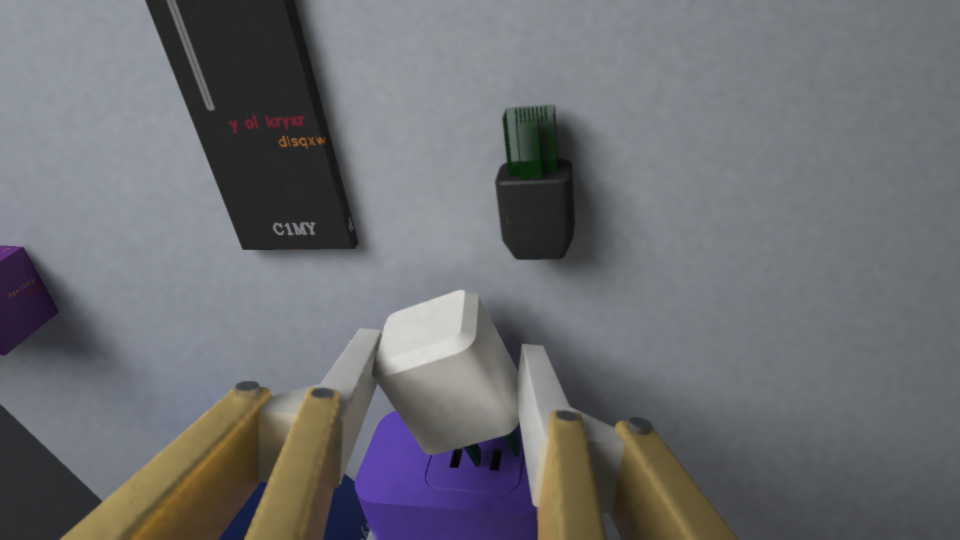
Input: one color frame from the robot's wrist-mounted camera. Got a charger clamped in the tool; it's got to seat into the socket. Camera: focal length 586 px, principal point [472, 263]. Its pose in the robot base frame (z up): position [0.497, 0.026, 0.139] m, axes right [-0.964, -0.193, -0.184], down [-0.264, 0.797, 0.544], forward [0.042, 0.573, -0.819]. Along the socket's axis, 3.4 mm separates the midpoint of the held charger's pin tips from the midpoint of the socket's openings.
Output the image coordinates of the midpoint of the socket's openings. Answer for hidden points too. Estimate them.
[476, 458]
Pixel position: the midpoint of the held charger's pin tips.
[498, 454]
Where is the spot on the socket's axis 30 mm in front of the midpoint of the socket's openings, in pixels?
[461, 388]
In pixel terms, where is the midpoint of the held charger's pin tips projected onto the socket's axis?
[474, 451]
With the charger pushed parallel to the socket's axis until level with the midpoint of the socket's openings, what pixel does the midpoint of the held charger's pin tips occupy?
[499, 461]
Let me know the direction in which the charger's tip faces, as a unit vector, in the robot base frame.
[-0.58, 0.81, -0.01]
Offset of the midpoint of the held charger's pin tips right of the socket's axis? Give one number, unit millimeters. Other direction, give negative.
6.9
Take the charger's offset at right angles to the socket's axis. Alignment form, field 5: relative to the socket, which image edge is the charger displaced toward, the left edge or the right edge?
Right edge
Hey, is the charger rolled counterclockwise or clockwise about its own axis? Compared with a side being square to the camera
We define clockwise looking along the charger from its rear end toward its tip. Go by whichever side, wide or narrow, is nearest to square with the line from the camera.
clockwise
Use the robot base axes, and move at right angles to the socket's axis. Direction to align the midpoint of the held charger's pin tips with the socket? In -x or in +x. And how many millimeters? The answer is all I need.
+x, 7.0 mm
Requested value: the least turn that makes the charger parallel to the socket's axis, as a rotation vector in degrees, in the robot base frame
[0, 0, -16]
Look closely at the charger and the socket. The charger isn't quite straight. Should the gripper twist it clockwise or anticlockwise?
clockwise
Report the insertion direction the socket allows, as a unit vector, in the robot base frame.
[-0.33, 0.94, 0.00]
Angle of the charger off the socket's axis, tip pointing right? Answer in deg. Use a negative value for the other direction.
15
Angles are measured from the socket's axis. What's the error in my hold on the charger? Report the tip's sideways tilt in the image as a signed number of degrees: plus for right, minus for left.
15°
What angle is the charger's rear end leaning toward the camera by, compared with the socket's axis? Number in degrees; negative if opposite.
-5
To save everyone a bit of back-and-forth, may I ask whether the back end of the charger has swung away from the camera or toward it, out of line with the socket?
Away
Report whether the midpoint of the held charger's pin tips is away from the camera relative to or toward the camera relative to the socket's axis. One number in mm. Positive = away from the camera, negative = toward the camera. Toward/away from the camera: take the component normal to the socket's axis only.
-2.8
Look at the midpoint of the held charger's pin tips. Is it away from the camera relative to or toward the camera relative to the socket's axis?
toward
